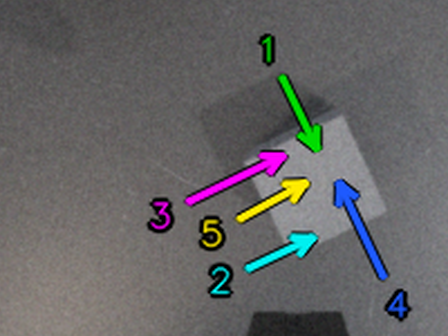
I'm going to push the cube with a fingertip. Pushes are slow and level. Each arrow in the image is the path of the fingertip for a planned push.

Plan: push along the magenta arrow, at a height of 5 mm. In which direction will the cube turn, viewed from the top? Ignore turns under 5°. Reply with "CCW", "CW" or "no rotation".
CW
